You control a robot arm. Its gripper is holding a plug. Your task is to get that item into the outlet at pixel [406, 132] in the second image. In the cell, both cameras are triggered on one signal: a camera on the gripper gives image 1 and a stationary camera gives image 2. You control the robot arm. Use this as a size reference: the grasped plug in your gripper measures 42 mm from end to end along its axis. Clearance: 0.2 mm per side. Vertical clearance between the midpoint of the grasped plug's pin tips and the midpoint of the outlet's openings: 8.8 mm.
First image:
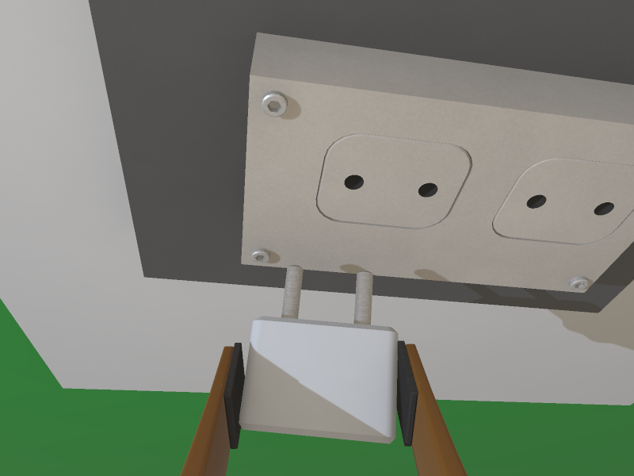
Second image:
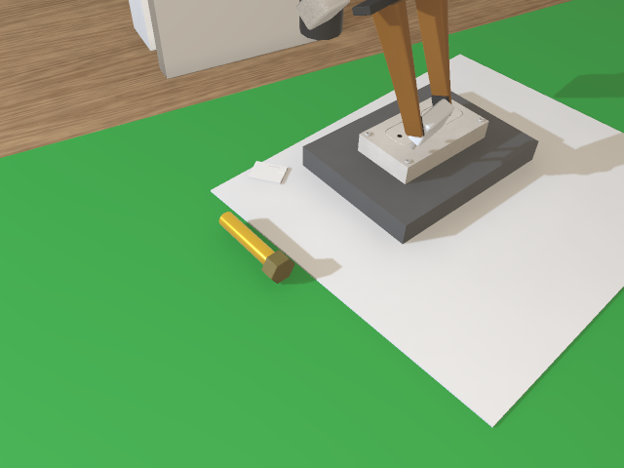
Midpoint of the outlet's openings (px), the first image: (391, 186)
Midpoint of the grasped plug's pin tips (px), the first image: (330, 269)
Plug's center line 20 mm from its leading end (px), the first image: (323, 343)
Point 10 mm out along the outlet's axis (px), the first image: (396, 214)
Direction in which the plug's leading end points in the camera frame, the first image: [0.09, -0.92, 0.38]
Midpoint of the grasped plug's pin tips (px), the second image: (419, 142)
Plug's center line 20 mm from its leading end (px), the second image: (427, 128)
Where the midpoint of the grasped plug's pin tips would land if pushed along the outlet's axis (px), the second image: (417, 149)
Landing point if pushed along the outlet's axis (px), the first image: (329, 245)
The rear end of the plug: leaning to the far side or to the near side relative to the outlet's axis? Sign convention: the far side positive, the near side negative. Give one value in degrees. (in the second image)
-14.9
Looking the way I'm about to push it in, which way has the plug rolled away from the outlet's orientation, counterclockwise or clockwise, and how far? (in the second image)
Counterclockwise, 8.4°.
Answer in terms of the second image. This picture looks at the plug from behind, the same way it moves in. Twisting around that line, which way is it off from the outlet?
Counterclockwise.
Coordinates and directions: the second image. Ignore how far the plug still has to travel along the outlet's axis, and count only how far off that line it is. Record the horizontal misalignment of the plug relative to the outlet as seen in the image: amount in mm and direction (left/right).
12.0 mm right
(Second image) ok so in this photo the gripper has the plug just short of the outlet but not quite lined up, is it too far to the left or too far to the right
too far to the right
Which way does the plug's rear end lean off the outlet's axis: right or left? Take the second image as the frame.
Right
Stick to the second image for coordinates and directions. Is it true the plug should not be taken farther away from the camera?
No
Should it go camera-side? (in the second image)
No.
